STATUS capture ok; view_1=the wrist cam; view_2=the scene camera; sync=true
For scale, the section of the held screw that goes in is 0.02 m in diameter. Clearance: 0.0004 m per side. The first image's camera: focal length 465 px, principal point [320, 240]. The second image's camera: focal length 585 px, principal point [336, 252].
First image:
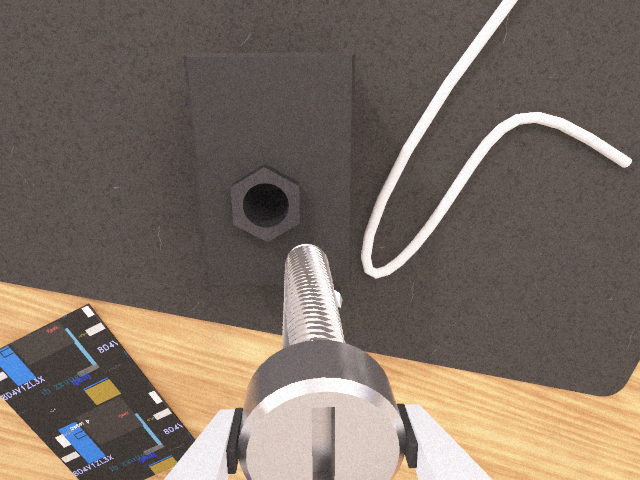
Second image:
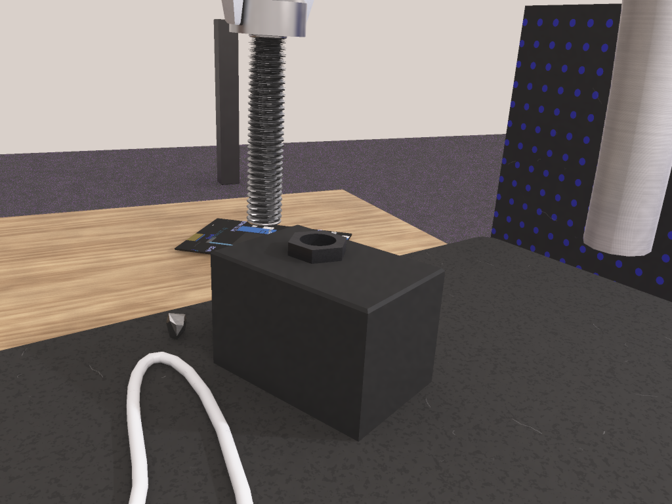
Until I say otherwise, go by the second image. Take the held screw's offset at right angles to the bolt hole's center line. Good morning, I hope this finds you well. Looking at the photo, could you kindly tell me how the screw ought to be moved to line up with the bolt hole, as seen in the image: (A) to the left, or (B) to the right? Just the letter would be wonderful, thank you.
B
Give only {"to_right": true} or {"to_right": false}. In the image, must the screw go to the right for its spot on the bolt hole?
{"to_right": true}
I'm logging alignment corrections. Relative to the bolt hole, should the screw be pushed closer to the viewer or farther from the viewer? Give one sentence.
It should be pushed closer to the viewer.
